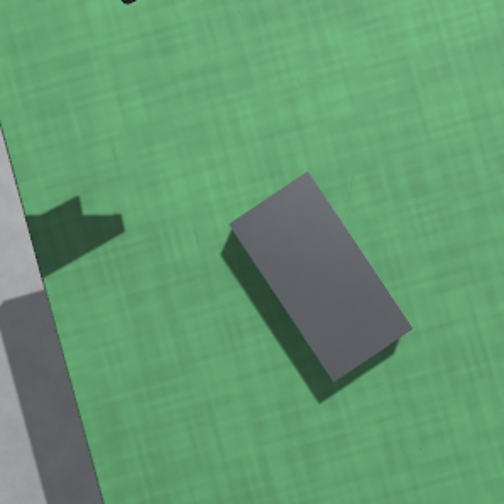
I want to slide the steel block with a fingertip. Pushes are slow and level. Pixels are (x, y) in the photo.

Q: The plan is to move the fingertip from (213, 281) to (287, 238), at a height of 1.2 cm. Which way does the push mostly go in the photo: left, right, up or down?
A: right

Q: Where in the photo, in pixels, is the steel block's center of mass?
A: (320, 273)

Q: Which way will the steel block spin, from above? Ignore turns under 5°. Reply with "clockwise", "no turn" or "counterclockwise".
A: clockwise
